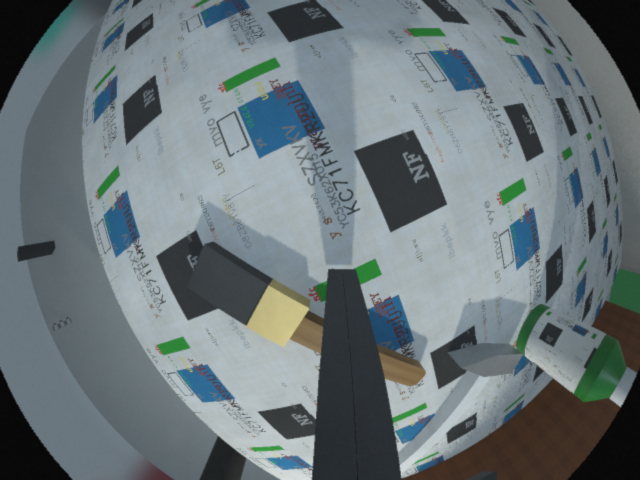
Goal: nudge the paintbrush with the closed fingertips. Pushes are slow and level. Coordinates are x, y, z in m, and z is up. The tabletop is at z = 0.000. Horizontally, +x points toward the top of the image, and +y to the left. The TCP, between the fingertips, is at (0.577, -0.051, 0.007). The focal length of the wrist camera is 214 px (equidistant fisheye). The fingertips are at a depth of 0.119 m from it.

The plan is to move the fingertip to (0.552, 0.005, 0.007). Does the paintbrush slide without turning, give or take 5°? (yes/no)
no

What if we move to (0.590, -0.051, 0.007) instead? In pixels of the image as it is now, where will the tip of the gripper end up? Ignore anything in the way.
(341, 253)

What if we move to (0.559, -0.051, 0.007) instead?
(340, 304)

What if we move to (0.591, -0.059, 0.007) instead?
(355, 251)
